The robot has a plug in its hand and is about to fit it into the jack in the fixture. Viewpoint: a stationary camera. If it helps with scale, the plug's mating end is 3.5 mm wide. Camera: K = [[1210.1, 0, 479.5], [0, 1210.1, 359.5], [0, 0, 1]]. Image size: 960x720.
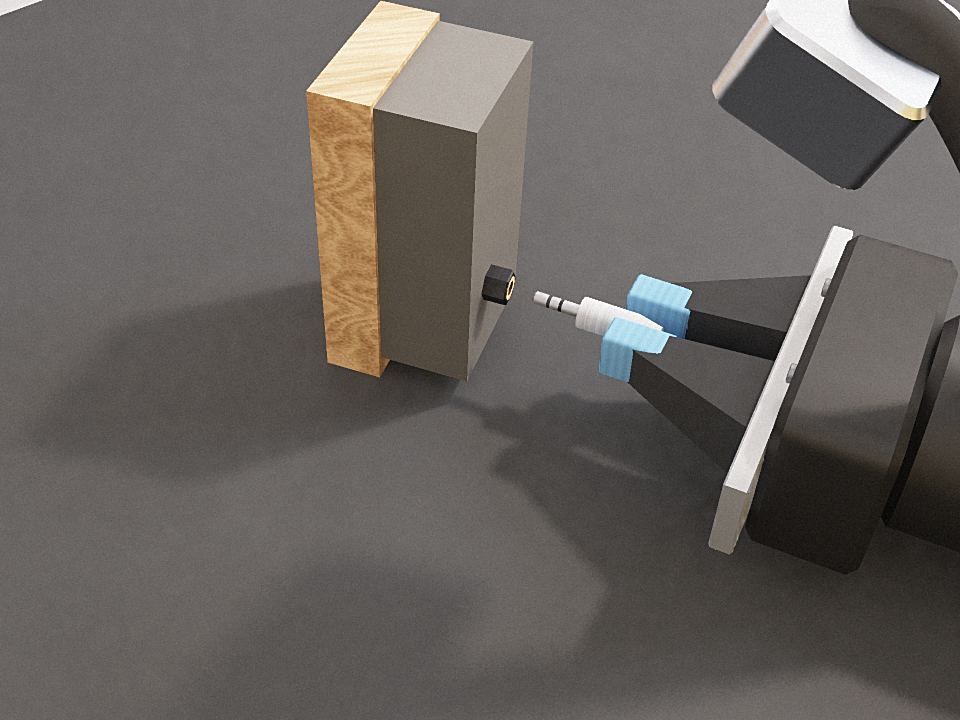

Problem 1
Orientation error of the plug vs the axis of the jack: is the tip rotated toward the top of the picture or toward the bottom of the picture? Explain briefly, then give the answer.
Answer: Tip at [534, 296]
20 mm back along its center line: [601, 318]
If it were straight, that would be at [604, 315]
The difference has a component of 3.9 px toward the bottom of the picture
At about 3.69 px/mm, that's 3.9 / 3.69 = 1.1 mm
Its tail end leans asin(1.1 / 20) = 3° that way, so its tip points toward the top of the picture
So: up

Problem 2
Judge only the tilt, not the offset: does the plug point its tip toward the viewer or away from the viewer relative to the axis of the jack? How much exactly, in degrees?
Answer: away, 5°

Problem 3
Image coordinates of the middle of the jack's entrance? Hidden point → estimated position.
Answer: [510, 288]

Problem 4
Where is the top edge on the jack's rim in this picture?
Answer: [512, 280]

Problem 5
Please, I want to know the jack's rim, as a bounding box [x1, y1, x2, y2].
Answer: [507, 280, 512, 295]

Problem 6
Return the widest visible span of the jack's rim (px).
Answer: 15 px

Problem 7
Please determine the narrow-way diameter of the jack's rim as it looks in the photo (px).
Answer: 3 px

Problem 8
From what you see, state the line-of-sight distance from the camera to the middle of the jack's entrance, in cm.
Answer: 33.4 cm

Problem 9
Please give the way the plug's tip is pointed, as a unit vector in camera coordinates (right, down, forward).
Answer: [-0.90, -0.31, 0.29]

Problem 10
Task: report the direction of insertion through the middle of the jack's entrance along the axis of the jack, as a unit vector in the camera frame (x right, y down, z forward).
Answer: [-0.94, -0.26, 0.21]

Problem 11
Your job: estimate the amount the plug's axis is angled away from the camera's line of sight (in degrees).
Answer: 75°

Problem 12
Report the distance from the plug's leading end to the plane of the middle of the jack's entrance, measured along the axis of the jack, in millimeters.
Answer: 6.7 mm

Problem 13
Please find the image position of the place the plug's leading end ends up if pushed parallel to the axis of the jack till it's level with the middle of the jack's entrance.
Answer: [511, 290]

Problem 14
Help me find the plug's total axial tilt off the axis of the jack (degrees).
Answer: 6°
